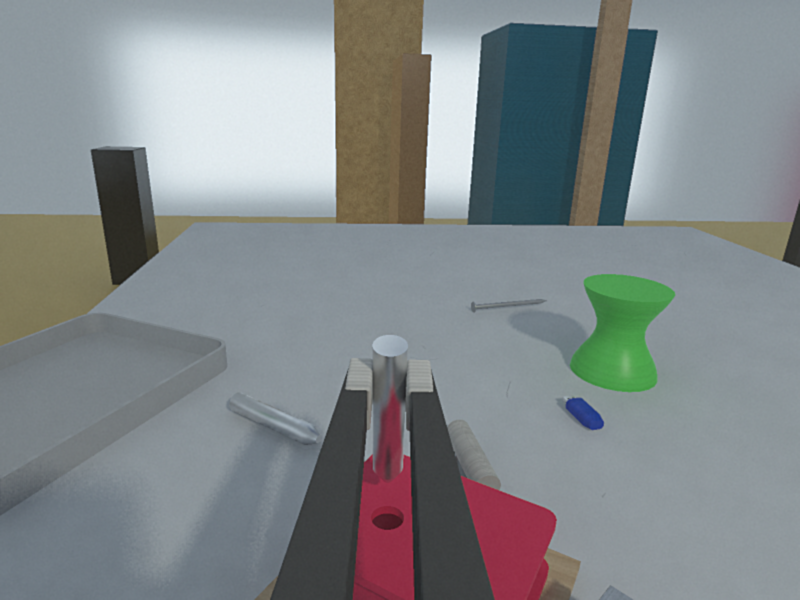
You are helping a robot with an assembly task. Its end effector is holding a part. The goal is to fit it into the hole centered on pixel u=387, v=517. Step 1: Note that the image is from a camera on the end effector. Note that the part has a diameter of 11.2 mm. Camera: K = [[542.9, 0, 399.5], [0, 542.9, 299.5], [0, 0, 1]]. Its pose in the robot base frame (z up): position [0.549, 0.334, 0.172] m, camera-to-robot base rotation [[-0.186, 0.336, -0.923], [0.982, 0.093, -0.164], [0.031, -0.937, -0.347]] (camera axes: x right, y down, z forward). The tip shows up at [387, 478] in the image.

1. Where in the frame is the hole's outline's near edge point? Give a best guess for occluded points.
[387, 530]
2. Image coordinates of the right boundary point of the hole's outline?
[404, 518]
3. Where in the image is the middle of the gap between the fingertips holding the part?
[389, 378]
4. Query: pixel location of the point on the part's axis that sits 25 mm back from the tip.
[388, 430]
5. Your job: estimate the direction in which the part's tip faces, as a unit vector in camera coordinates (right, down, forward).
[-0.03, 0.84, 0.54]
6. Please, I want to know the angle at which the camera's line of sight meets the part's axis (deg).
39.4
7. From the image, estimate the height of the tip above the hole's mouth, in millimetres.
8.6
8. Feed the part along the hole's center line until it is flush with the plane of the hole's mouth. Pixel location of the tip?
[387, 496]
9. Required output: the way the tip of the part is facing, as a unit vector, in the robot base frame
[-0.21, -0.04, -0.98]
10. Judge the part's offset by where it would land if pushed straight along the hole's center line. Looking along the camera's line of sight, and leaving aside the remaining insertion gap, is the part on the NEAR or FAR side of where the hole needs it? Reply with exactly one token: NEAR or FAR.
FAR
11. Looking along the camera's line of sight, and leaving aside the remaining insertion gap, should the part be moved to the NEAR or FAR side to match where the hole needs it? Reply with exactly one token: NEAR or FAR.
NEAR
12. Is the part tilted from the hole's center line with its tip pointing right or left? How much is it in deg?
0.2 degrees right
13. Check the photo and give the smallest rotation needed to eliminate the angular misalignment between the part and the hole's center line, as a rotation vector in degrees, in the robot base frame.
[2, -12, 0]
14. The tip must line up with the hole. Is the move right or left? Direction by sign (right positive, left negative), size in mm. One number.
0.4
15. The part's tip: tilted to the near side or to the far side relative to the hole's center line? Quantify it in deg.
12.1 degrees to the far side
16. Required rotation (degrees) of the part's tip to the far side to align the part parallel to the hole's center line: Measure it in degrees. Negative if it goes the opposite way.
-12.1
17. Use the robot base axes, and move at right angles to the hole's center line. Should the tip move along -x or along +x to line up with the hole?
+x
